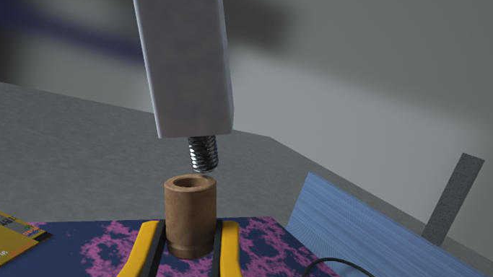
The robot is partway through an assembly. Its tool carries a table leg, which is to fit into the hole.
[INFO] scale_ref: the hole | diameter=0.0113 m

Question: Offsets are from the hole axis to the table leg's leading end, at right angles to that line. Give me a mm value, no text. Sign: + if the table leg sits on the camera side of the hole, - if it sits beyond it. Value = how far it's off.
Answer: -6.2
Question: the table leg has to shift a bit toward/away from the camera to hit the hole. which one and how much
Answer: toward, 6.2 mm
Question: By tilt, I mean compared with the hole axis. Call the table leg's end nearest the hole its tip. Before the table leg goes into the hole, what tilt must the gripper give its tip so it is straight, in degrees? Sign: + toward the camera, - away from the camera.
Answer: +15°
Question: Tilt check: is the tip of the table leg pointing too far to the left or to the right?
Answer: right
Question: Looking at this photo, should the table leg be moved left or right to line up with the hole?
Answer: It should be moved left.
